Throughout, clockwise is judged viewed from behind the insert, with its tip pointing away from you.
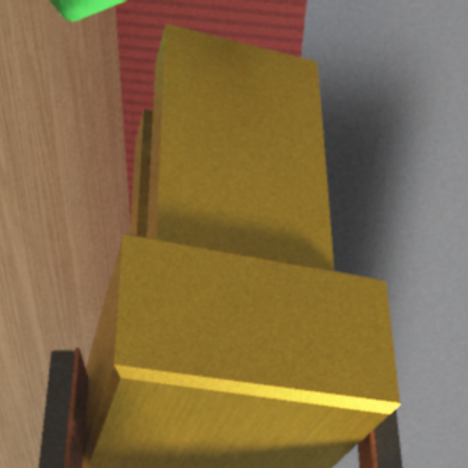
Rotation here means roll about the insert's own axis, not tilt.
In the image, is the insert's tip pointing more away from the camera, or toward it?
Away
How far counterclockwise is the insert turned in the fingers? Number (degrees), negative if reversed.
-16.0
